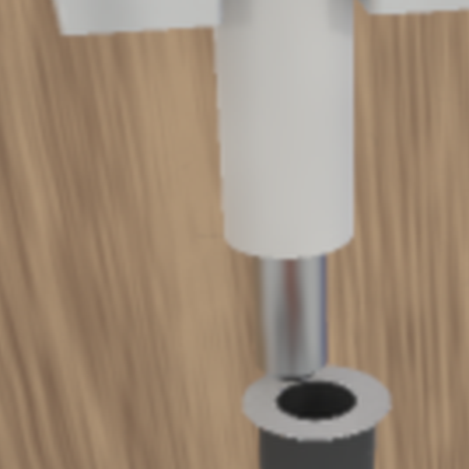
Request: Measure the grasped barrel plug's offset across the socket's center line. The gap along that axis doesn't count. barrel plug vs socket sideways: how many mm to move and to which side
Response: 1.8 mm, right

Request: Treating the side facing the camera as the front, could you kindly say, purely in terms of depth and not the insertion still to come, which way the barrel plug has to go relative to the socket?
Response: Toward the front

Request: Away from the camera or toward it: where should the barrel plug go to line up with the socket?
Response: Toward it

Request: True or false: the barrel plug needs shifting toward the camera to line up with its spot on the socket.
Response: True
